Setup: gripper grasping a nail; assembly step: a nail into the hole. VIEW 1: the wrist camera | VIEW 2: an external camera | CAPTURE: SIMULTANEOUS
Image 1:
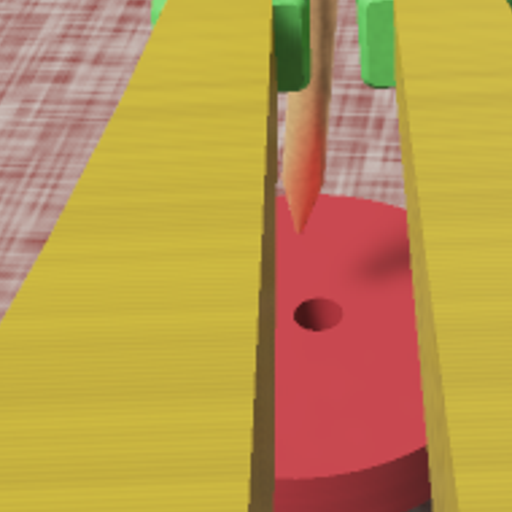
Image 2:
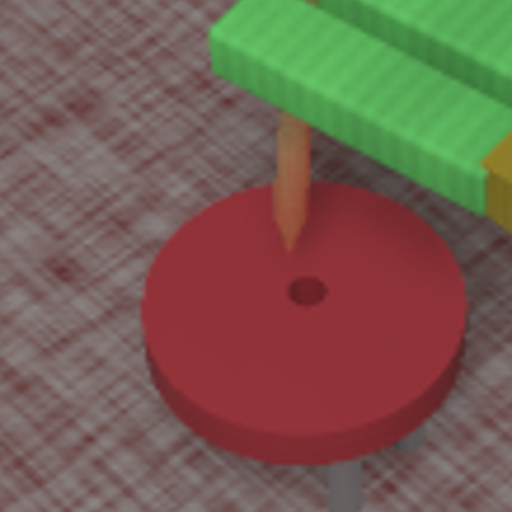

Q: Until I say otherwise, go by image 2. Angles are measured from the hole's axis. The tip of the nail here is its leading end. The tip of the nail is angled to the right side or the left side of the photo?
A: It is angled to the left side.
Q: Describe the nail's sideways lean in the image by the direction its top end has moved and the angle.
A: Right, 4°
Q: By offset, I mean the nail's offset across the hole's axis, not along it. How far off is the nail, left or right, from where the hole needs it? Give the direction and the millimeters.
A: 2.2 mm left
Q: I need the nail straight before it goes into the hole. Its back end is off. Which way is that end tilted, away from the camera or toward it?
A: Away from the camera.
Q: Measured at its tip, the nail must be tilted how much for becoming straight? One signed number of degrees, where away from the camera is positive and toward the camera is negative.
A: +5°
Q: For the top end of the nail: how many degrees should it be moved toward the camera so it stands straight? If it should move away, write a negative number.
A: +5°
